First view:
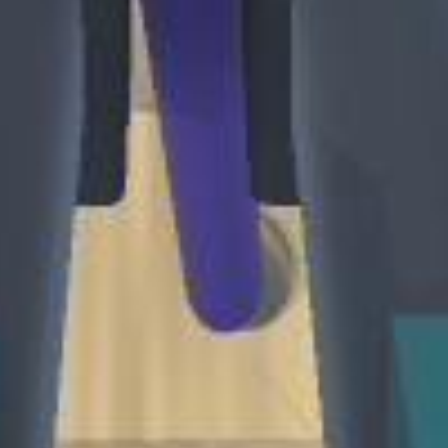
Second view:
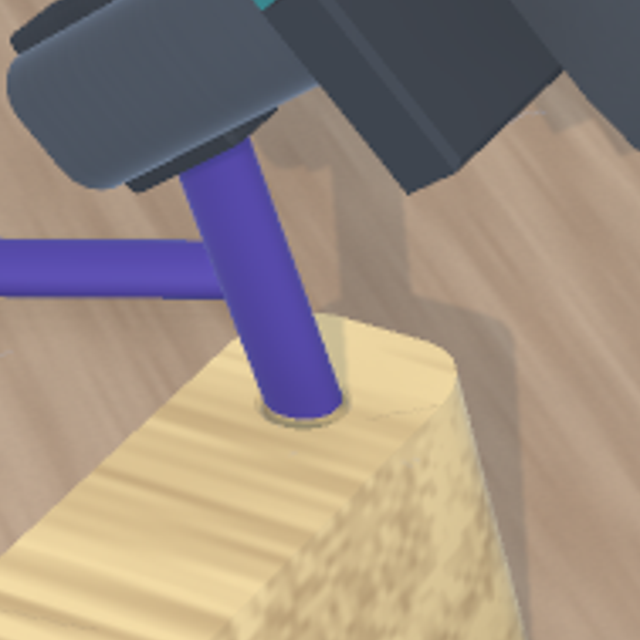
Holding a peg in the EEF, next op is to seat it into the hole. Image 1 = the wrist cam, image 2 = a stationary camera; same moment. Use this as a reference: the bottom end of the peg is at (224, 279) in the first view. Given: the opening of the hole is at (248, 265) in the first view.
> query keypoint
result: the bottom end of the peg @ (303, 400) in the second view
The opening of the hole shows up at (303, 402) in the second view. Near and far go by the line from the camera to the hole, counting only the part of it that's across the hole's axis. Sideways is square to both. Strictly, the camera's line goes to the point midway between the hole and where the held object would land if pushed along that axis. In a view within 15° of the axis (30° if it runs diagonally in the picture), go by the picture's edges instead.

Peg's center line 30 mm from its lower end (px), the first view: (197, 48)
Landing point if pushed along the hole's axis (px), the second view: (309, 418)
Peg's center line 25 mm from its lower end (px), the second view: (222, 180)
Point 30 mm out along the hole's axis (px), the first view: (260, 37)

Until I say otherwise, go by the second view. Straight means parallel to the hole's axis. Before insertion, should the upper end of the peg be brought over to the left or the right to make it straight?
right

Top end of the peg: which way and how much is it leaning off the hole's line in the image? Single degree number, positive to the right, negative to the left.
-3°

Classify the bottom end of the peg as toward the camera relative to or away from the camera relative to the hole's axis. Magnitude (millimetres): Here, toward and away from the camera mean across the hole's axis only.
Toward, 2.5 mm

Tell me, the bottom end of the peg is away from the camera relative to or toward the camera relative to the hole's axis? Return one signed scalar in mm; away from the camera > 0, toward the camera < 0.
-2.5

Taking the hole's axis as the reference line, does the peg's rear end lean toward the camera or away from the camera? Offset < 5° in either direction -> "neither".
neither

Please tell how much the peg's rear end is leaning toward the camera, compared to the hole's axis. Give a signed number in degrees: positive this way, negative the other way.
2
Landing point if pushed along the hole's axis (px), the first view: (224, 292)
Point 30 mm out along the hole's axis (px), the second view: (220, 125)
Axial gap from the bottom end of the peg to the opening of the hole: 2.0 mm
